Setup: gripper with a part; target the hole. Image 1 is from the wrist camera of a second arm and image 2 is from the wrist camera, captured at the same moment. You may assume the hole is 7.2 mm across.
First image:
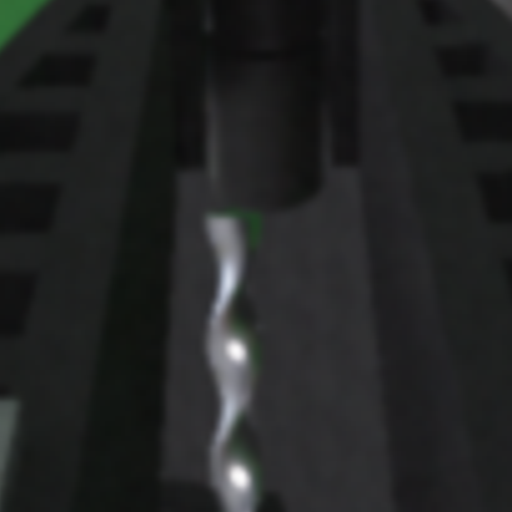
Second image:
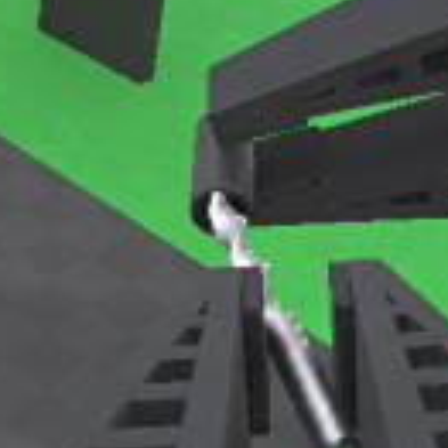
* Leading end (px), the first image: (233, 214)
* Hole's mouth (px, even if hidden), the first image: (267, 185)
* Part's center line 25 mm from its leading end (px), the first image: (235, 457)
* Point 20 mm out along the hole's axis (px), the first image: (271, 357)
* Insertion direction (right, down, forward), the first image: [-0.02, -0.90, -0.43]
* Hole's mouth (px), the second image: (222, 212)
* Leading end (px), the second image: (220, 205)
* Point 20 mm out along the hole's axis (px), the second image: (220, 294)
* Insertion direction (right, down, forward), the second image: [-0.03, -0.69, 0.72]
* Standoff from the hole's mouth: 2.6 mm
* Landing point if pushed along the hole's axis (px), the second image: (220, 195)
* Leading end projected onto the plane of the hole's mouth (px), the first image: (232, 191)
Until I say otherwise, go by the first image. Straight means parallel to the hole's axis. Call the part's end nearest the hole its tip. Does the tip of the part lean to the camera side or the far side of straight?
It leans to the far side, by 16°.
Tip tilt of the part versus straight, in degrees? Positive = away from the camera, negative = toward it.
+16°
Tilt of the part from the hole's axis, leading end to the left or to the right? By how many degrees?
Right, 1°
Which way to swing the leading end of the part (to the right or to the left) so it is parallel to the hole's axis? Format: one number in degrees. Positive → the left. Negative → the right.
1
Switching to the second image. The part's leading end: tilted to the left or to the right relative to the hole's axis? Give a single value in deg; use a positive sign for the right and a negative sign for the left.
-15
